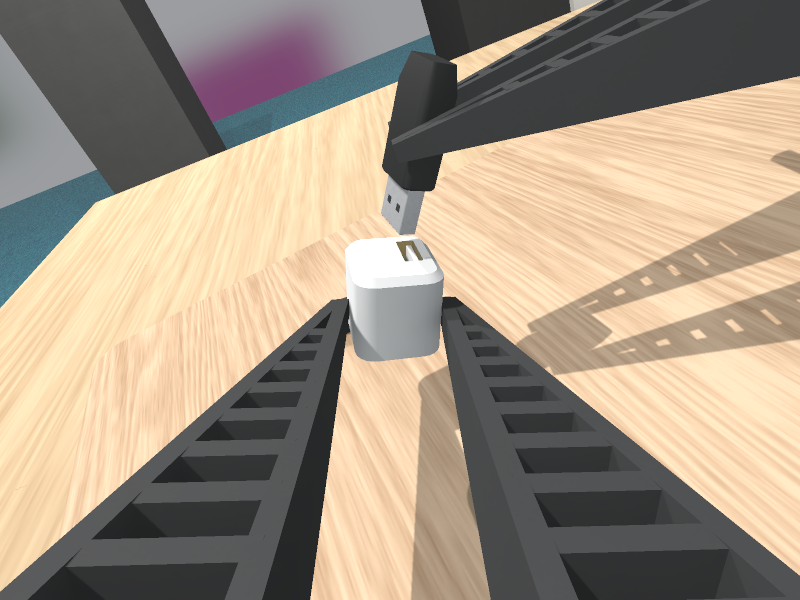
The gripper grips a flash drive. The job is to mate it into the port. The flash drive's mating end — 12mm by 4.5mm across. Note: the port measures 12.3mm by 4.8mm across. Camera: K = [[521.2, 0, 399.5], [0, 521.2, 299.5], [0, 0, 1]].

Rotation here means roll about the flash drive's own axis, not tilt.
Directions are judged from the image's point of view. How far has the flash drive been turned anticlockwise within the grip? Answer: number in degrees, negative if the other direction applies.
22

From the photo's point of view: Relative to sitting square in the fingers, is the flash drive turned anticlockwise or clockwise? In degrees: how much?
Anticlockwise, 22°

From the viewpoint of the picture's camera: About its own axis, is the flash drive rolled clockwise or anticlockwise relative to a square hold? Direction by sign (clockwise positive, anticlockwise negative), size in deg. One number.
-22

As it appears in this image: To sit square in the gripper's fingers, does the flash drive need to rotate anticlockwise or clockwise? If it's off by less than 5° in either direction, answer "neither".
Clockwise
